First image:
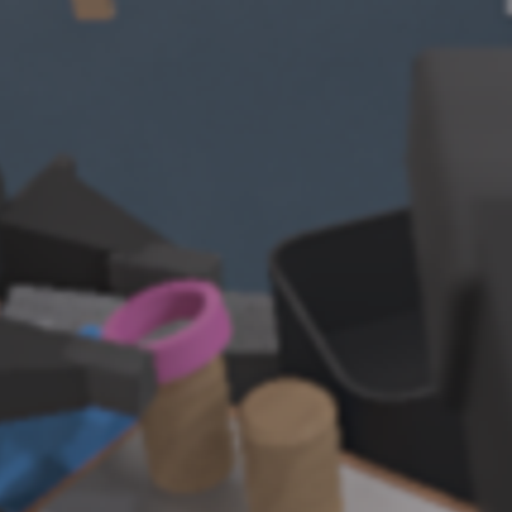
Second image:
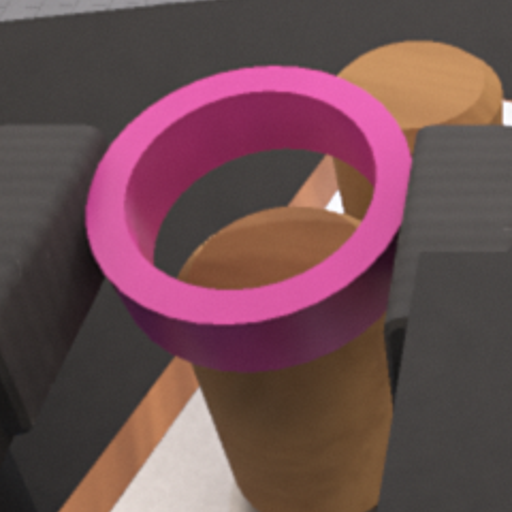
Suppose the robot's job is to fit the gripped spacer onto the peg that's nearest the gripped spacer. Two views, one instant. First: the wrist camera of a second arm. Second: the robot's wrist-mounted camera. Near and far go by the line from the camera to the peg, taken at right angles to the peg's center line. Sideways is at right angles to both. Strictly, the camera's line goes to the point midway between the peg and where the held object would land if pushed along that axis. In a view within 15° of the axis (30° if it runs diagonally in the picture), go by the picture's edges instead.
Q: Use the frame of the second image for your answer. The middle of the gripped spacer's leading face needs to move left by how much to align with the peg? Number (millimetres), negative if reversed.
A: 0

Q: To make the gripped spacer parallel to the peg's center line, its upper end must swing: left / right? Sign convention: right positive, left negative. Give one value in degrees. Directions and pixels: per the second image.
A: +3

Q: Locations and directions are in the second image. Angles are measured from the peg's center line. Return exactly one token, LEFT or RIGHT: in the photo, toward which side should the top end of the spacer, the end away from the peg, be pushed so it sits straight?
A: RIGHT

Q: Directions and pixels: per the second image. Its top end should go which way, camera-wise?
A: Away from the camera.

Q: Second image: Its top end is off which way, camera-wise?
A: Toward the camera.
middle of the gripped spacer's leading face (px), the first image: (172, 346)
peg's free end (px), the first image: (175, 361)
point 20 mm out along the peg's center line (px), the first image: (163, 287)
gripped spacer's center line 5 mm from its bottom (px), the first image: (165, 328)
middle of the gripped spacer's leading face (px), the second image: (271, 238)
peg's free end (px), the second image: (279, 267)
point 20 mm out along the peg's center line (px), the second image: (236, 102)
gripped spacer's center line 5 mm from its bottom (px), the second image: (260, 207)
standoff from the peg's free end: 4 mm
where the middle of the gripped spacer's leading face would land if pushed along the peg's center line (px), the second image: (279, 268)
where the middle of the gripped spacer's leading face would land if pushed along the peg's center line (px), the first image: (175, 361)
